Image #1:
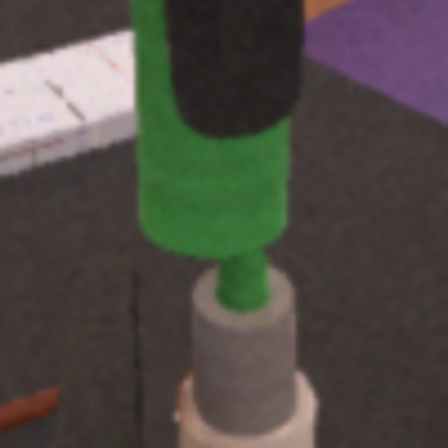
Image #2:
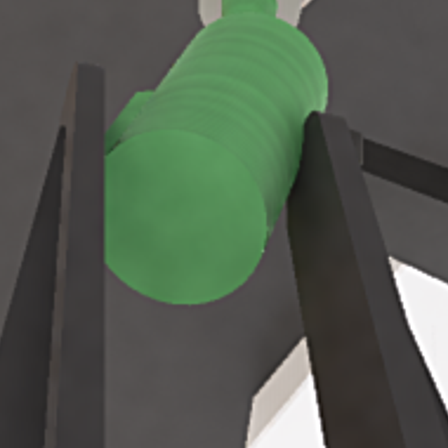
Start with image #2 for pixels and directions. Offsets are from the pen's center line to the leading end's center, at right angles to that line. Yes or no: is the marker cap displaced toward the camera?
No

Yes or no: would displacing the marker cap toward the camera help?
Yes

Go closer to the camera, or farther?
Closer.

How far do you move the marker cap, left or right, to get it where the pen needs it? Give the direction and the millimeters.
1.7 mm left

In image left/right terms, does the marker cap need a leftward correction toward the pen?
Yes

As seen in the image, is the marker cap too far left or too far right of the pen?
Too far right

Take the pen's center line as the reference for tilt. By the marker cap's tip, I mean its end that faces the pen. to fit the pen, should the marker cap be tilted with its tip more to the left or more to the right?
left

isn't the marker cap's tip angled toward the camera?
no
